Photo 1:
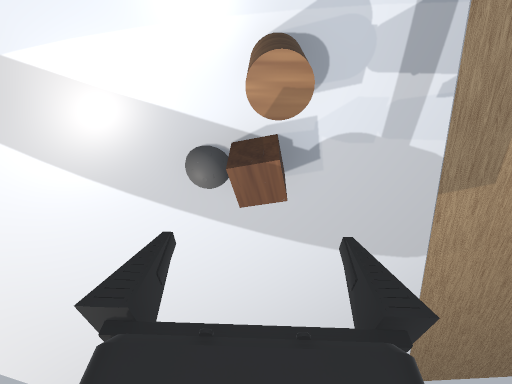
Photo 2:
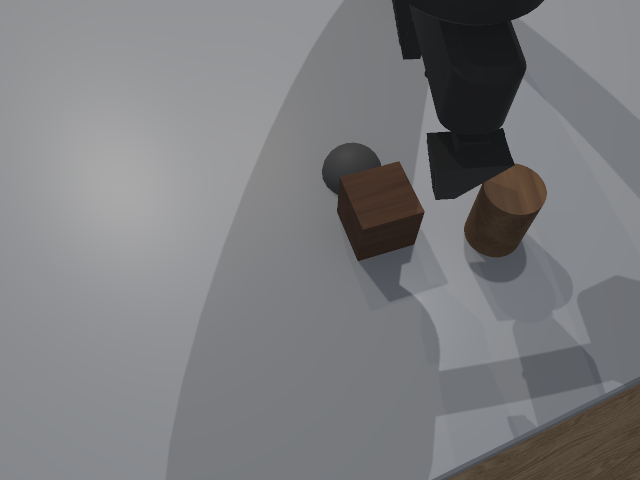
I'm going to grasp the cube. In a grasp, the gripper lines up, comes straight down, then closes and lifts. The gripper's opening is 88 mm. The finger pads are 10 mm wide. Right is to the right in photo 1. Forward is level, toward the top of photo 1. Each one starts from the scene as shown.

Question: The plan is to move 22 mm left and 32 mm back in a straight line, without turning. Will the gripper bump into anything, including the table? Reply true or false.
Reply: false

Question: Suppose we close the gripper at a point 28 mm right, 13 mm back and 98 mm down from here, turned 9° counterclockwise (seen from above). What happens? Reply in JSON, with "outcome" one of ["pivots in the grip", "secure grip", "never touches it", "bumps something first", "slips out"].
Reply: {"outcome": "bumps something first"}
